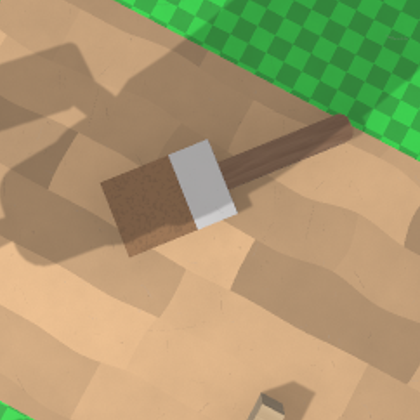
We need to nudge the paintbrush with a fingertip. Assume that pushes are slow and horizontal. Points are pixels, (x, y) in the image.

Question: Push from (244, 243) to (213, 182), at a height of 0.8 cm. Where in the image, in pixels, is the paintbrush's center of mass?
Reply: (211, 181)

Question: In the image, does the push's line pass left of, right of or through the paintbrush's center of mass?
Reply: Through it

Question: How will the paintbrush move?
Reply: It slides along with almost no turn.
